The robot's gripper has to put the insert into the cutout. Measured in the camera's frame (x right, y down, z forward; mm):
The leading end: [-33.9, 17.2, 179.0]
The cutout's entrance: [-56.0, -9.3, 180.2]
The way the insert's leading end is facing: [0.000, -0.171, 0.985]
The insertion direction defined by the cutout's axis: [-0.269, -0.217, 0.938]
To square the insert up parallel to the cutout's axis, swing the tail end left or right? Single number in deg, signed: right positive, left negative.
+16
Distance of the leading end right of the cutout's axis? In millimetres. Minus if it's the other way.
+19.4
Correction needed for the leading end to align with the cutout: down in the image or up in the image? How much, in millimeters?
25.6 mm up
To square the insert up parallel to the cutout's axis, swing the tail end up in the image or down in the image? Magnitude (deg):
3° down
